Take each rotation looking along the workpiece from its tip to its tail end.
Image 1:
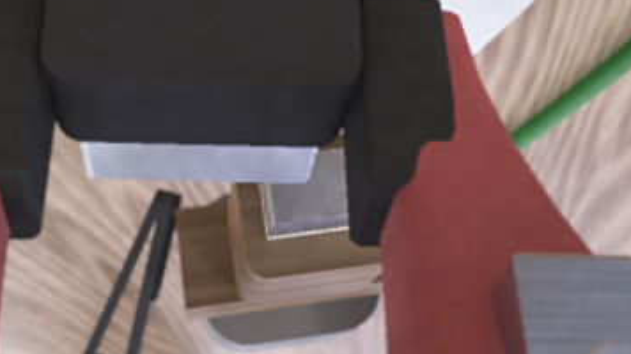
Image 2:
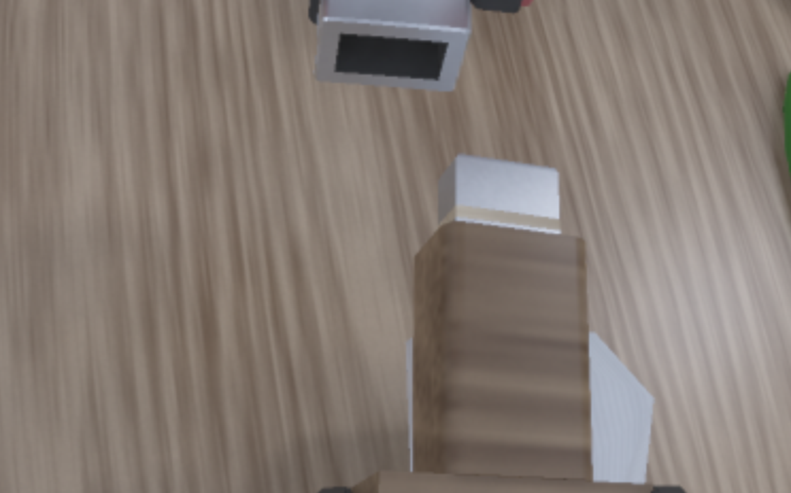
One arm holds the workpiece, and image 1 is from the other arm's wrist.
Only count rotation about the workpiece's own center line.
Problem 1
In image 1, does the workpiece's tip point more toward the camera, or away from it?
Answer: toward

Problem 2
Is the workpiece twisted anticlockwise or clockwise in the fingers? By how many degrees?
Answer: anticlockwise, 21°
